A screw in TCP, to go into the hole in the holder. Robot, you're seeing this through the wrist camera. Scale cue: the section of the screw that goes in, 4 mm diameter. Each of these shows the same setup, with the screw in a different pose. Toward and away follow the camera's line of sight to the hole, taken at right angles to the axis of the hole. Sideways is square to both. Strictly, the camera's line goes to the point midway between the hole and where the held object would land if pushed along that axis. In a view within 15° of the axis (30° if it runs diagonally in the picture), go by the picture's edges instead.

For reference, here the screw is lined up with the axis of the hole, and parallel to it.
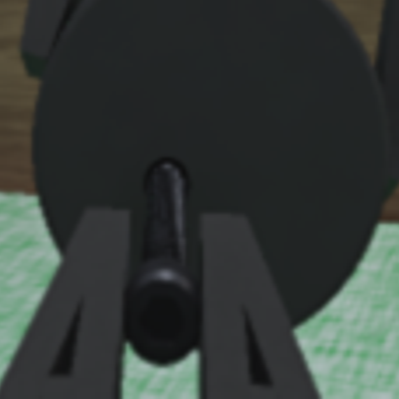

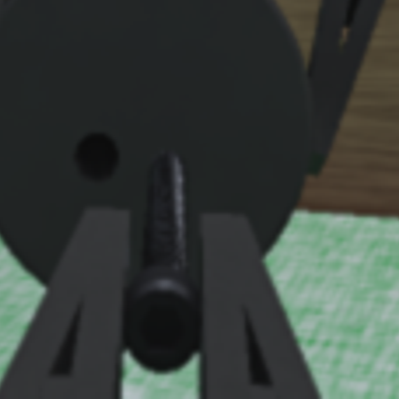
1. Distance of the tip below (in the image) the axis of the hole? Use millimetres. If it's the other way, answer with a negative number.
0
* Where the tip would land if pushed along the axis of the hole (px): [168, 160]

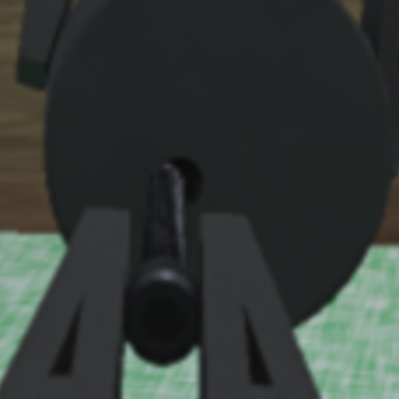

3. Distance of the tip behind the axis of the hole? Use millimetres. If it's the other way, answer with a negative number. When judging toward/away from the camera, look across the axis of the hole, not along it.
-1
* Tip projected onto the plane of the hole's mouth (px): [166, 182]

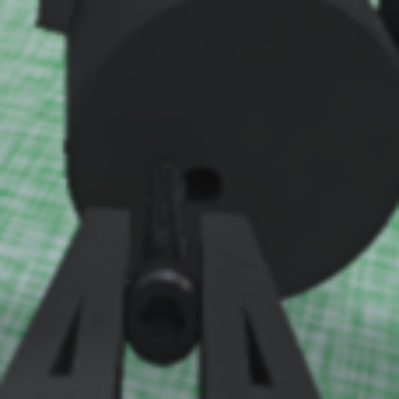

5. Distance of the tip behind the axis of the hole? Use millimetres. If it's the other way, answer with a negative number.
-2
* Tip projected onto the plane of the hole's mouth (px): [166, 178]

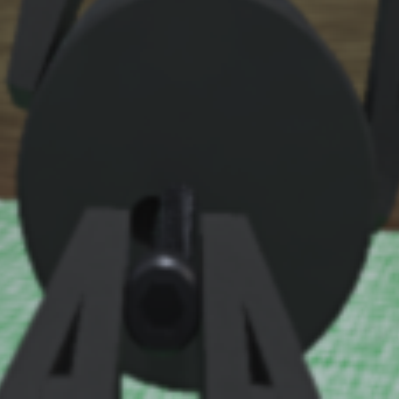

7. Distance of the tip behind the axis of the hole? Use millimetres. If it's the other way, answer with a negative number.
-2
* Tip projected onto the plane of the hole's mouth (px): [178, 204]

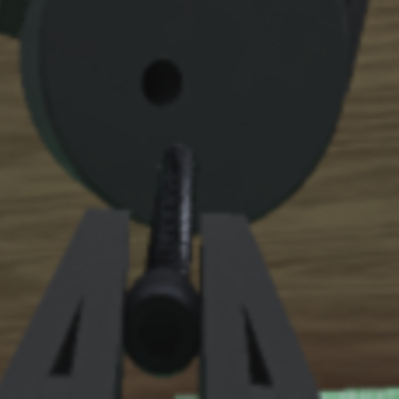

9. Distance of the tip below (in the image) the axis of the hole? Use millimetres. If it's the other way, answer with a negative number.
+7
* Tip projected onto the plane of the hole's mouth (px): [161, 156]

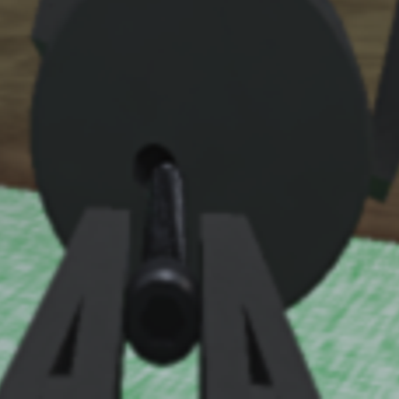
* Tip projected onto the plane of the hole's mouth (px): [171, 171]

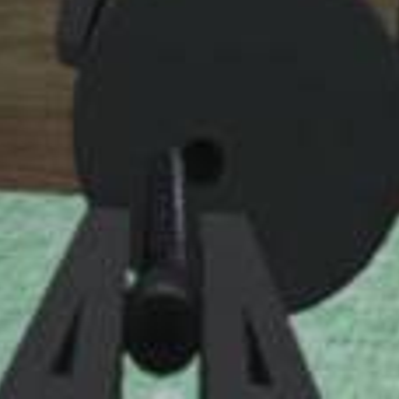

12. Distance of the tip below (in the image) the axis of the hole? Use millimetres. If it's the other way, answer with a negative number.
-1
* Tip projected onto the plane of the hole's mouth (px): [167, 151]
